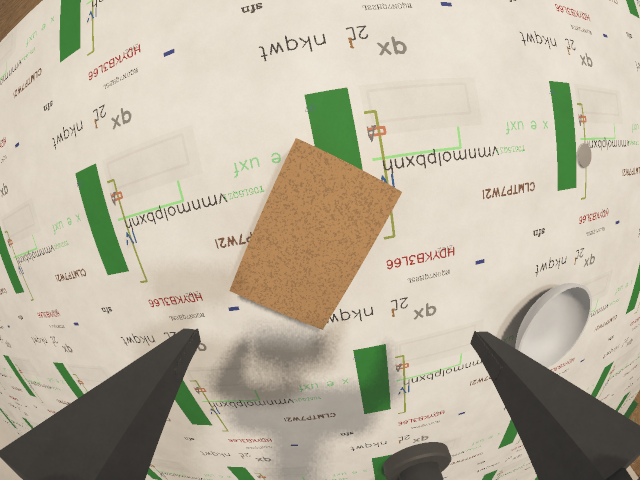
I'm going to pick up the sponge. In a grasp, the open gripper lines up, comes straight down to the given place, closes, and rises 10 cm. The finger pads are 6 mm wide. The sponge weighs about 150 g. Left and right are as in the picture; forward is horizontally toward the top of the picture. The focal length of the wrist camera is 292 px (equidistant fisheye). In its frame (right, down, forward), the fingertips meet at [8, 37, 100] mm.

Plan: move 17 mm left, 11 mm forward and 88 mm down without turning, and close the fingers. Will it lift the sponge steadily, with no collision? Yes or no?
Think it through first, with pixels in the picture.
Open fingertips: [221, 234] and [387, 239]
Their height above the table: 18 mm
Way in: clear.
The fingers overlap it by 11 mm from their tips.
Width at the pads: 74 mm
Once gripped, the pads press on it about 25° from head-on.
Weight: about 150 g
Center of mass: [310, 236], 2 mm horizontally from the middle of where it's gripped
The pads can hold that.
Answer: Yes
